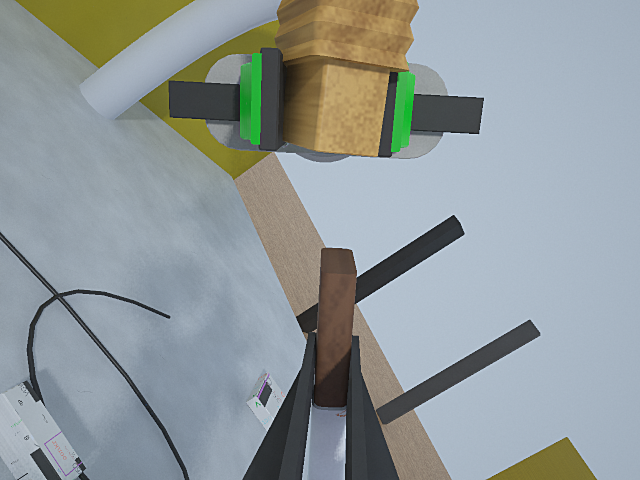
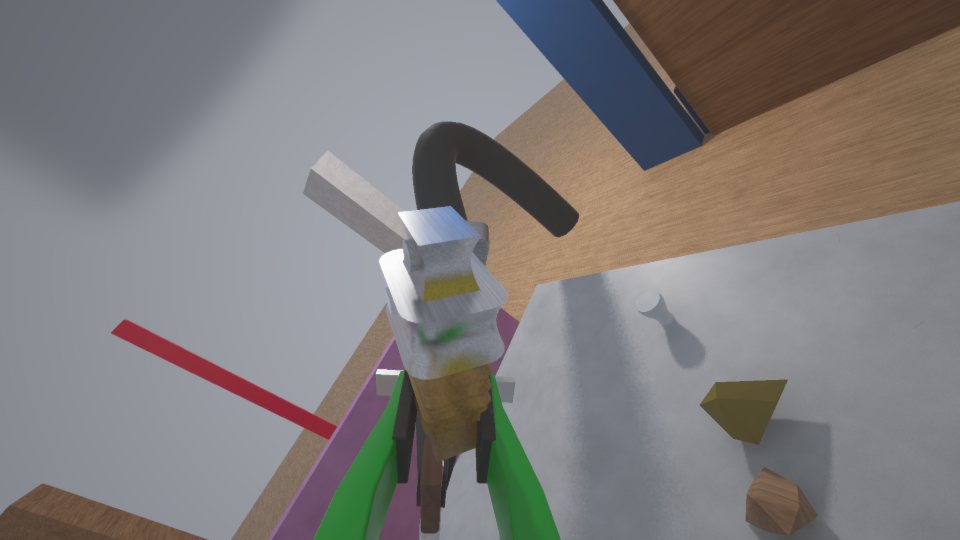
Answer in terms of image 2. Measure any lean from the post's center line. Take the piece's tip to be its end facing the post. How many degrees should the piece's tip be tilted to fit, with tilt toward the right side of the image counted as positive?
-4°
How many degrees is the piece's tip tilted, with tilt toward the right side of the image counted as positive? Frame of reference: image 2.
4°
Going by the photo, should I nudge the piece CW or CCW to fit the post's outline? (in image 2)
Nudge it 20° CW.
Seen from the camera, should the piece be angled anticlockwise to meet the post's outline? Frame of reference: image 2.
No
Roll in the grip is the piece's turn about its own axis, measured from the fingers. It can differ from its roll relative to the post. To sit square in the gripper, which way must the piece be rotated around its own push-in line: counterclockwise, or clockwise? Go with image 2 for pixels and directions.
It must be rotated clockwise, by 20 degrees.
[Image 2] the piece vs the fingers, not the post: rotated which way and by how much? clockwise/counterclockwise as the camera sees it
counterclockwise, 20°
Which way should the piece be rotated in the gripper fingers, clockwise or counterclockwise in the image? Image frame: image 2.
Clockwise
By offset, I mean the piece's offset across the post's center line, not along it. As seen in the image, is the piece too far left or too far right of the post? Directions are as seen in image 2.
Too far right
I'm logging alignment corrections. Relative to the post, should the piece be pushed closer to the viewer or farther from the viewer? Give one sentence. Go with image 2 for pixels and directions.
It should be pushed farther from the viewer.
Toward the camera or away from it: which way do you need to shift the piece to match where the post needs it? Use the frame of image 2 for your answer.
Away
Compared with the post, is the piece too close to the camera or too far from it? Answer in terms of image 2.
Too close
